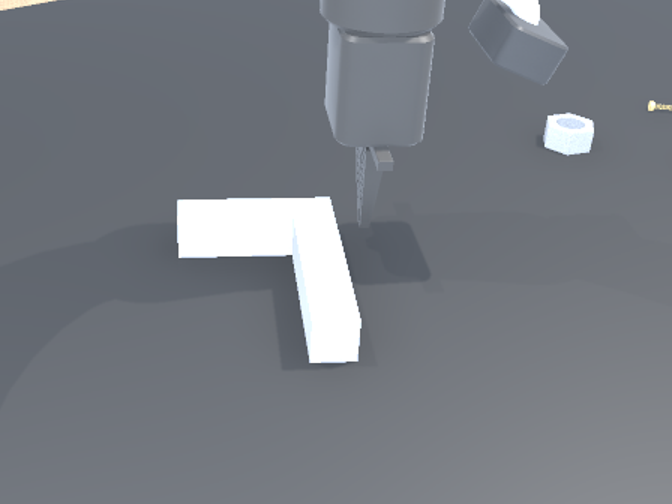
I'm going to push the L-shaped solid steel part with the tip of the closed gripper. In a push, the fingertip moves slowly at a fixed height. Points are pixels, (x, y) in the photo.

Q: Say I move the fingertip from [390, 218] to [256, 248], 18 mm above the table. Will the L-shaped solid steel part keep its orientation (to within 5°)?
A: No.
